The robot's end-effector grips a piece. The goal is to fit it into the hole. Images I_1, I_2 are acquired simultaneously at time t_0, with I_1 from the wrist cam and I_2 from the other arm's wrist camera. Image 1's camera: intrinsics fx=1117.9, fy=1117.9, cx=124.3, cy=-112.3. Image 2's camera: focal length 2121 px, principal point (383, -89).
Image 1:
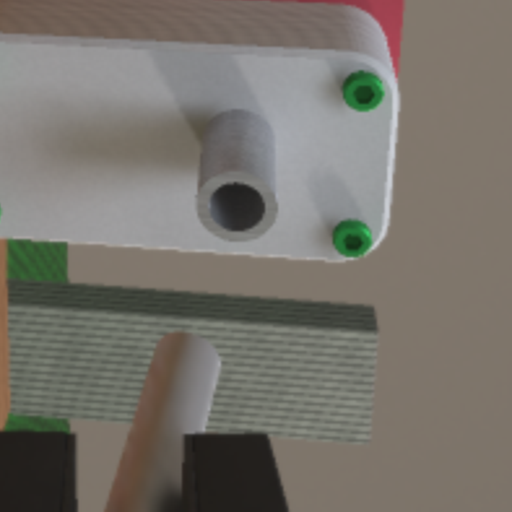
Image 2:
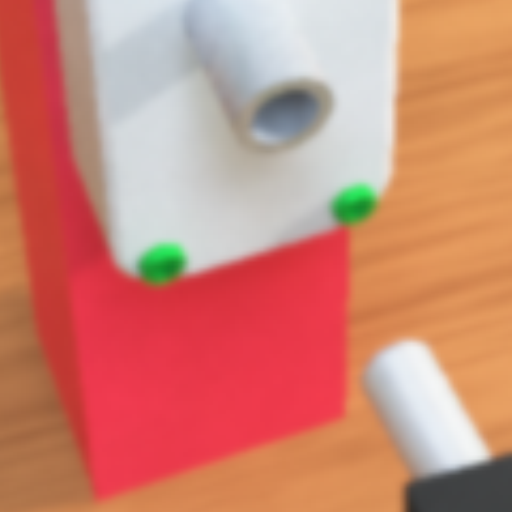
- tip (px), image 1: (189, 351)
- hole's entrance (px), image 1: (236, 207)
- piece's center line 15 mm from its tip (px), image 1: (157, 464)
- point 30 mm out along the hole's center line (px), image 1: (231, 363)
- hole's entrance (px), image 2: (285, 116)
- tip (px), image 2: (389, 359)
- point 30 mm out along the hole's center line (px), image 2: (396, 339)
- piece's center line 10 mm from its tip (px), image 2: (438, 446)
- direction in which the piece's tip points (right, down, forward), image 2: [-0.46, -0.71, 0.53]
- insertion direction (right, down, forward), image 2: [-0.38, -0.64, 0.67]
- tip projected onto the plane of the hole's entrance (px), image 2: (284, 146)
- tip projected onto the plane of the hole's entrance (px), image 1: (201, 203)
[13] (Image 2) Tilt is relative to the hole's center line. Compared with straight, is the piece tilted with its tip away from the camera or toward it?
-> It's tilted with its tip toward the camera.
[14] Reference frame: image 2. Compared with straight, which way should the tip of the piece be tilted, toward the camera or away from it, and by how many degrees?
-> Away from the camera, 10°
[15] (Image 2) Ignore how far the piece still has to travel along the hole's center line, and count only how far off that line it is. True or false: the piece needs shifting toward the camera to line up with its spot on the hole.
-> True
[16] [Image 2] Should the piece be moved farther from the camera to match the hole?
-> No
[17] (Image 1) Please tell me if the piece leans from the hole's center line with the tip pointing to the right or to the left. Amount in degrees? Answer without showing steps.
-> 8° right
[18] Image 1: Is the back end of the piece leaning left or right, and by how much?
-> Left, 8°
